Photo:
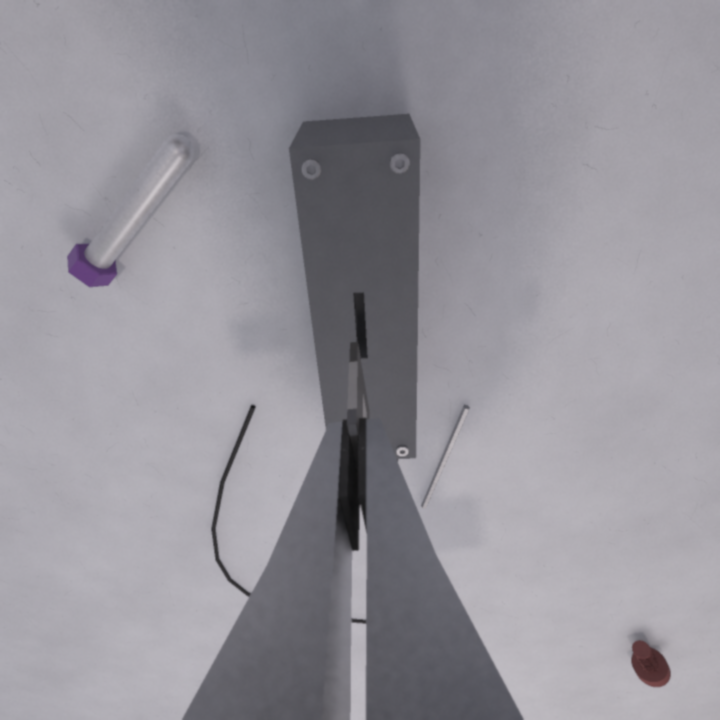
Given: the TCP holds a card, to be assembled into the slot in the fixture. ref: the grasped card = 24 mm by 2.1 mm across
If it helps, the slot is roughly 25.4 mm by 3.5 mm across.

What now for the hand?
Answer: Roll the card 4.7° clockwise, as seen from its back end. Shift the card 1.0 mm away from the camera. Then slide it straight in.
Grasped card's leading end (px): [360, 377]
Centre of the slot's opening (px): [360, 327]
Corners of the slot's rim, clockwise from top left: [353, 292], [364, 292], [367, 358], [357, 358]
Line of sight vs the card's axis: 37.4°
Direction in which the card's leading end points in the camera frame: [0.03, -0.58, 0.81]
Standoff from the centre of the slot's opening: 28.2 mm
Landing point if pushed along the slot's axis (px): [360, 324]
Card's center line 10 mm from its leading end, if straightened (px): [359, 400]
